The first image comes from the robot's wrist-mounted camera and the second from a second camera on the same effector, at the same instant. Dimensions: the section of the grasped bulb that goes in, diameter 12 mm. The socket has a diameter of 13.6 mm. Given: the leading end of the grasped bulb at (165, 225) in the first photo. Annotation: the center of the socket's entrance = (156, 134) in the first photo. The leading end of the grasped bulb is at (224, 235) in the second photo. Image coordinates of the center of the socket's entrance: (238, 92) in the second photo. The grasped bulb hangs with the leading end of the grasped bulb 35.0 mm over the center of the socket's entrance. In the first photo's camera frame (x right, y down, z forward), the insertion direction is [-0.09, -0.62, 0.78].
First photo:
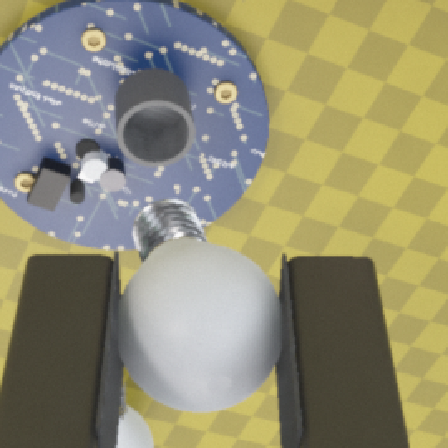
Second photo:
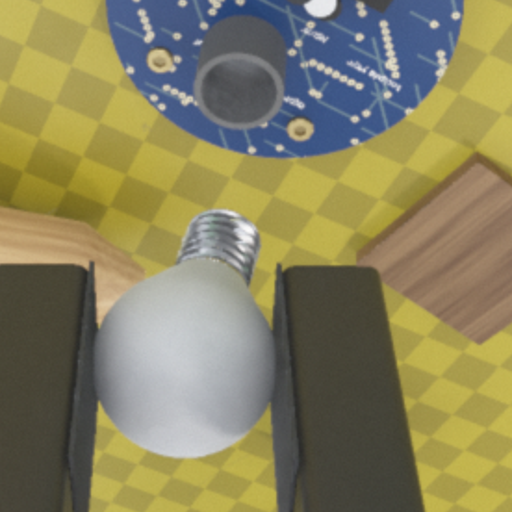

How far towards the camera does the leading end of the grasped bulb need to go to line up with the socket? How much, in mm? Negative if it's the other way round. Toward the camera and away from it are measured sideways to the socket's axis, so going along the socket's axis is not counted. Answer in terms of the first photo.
-4

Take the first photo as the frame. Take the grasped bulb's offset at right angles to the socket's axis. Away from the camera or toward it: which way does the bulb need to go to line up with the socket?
away

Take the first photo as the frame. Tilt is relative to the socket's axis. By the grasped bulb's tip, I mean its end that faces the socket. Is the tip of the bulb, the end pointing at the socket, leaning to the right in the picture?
No

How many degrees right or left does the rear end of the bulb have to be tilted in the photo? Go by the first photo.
7° left.
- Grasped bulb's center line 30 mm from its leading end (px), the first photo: (203, 339)
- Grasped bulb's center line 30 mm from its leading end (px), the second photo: (179, 378)
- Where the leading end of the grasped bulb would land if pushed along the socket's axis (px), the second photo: (240, 109)
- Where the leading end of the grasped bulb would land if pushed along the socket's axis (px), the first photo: (153, 119)
